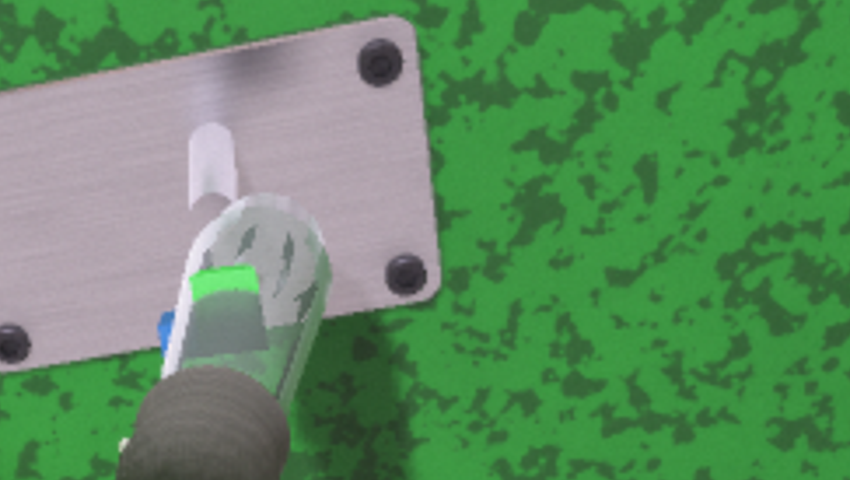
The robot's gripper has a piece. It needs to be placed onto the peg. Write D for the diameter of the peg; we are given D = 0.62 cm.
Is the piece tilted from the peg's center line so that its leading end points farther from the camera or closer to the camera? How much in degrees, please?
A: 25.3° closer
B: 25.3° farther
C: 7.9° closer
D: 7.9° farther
D

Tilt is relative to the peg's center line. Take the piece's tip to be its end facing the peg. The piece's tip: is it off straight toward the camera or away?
Away, by 7.9°.

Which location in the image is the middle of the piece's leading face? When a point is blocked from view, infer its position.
[267, 248]

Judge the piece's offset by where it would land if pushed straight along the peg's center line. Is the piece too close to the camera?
Yes.

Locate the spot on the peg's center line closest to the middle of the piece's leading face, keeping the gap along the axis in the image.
[214, 258]

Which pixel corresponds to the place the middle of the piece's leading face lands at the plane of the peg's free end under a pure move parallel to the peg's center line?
[263, 206]

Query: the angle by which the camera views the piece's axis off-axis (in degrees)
19.4°

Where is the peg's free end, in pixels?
[213, 215]

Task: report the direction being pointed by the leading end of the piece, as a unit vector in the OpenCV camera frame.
[0.14, -0.51, 0.85]

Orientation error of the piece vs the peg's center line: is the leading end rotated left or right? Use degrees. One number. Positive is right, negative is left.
+7.3

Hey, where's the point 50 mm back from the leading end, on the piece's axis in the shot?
[216, 423]

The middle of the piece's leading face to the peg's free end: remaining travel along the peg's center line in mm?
11.8 mm

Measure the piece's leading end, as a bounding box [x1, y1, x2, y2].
[210, 192, 324, 302]

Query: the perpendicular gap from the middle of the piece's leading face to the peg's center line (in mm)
6.5 mm
